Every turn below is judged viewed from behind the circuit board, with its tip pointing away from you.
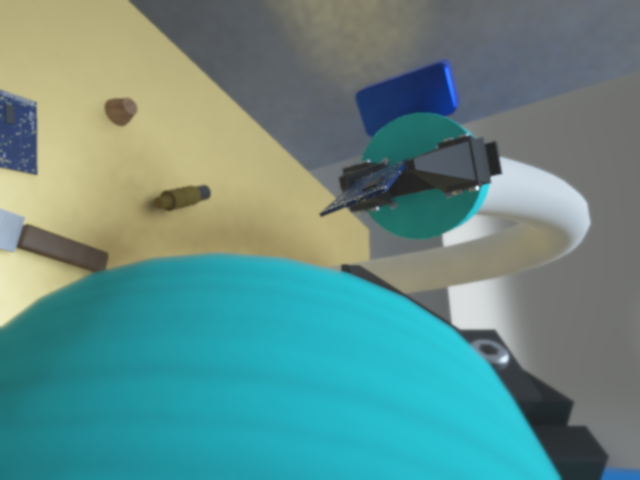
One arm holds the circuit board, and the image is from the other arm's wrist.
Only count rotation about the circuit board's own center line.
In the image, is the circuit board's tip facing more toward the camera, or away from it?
Toward
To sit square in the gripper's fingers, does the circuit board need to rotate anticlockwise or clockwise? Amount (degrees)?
Anticlockwise, 8 deg
